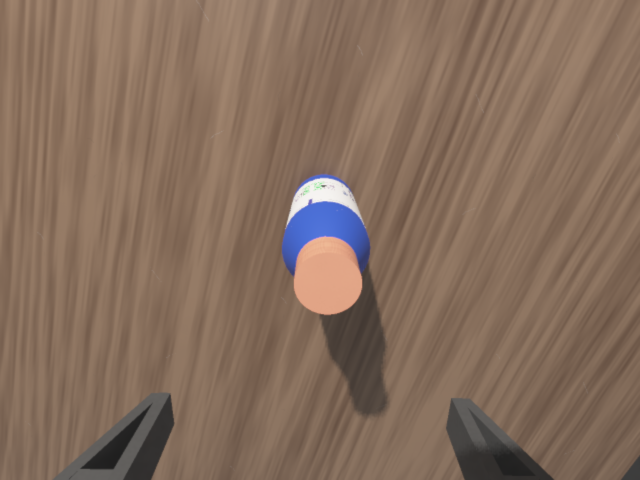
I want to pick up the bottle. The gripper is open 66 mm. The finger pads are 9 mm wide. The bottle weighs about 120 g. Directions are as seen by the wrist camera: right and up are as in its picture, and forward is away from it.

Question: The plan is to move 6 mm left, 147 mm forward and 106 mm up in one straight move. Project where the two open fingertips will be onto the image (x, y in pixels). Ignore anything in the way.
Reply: (253, 133) and (360, 136)

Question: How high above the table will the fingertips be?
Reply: 24 mm

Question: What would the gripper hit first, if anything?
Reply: Nothing

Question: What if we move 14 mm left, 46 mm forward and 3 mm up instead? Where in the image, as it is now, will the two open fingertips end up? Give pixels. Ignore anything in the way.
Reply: (182, 345) and (367, 348)

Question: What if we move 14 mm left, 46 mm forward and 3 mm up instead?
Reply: (183, 345) and (368, 349)
